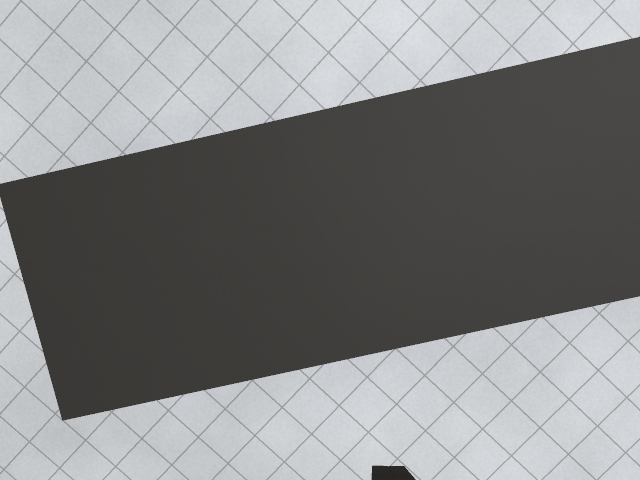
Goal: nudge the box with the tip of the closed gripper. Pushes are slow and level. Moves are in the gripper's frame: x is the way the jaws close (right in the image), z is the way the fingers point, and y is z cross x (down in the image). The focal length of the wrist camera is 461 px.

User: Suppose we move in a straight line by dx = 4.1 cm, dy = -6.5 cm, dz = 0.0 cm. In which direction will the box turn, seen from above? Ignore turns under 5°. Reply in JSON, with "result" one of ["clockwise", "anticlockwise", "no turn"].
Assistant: {"result": "anticlockwise"}

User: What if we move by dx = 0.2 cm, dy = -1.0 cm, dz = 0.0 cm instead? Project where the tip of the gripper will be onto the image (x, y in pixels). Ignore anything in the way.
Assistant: (395, 441)

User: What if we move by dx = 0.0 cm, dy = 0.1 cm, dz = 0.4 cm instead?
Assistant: (384, 471)
